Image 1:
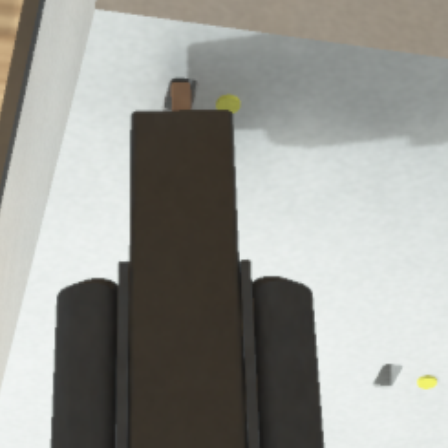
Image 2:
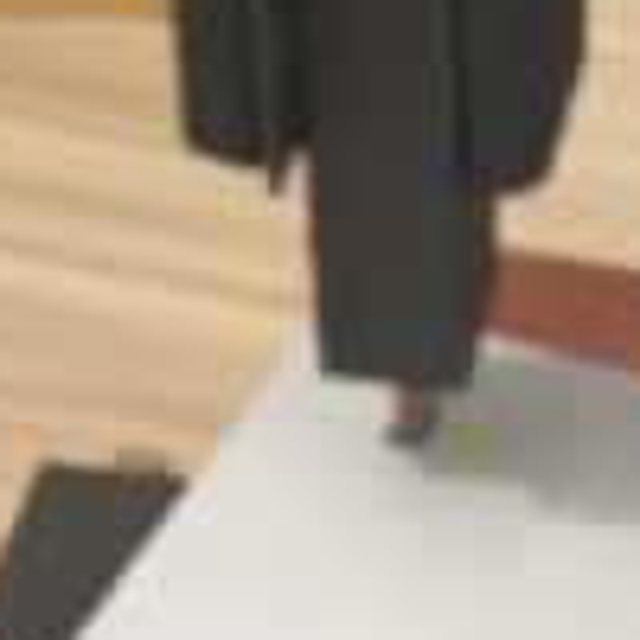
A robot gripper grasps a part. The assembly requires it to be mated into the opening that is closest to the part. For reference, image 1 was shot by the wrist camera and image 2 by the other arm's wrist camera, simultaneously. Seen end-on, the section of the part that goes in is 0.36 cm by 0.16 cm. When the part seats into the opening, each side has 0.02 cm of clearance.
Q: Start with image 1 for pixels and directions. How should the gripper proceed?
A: Twist the part 12° clockwise, as seen from its tail end. Then slide it straight in.
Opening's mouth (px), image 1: (180, 96)
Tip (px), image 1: (180, 95)
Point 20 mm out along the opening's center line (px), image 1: (183, 296)
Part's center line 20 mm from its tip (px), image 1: (184, 296)
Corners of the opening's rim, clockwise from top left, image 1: (173, 78), (197, 81), (187, 113), (163, 110)
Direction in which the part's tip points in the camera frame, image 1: [-0.01, -0.76, 0.65]
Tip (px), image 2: (415, 419)
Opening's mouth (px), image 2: (413, 424)
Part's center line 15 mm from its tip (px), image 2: (402, 188)
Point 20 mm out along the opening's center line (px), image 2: (397, 111)
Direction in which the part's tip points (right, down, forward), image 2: [-0.08, 0.71, 0.70]
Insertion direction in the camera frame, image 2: [-0.08, 0.71, 0.70]
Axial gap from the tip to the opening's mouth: 0.2 mm
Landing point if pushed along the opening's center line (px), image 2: (415, 421)
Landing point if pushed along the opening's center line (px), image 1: (180, 94)

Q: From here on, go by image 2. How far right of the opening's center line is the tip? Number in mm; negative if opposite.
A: 0.1

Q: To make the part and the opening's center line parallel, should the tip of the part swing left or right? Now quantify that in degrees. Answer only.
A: 0°
